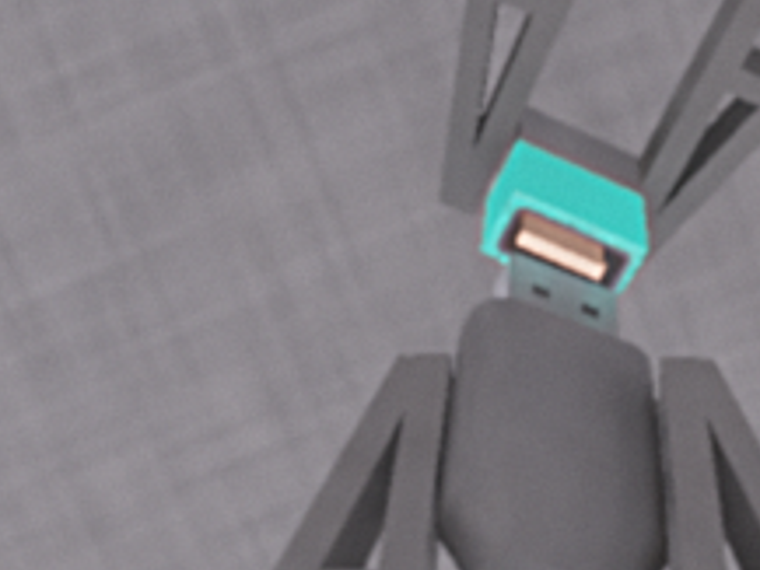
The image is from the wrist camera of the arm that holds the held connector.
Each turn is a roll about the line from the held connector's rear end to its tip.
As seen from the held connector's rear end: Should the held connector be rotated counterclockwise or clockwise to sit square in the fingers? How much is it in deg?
counterclockwise, 24.0°
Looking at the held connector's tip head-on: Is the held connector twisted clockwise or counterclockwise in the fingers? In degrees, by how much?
counterclockwise, 24.0°
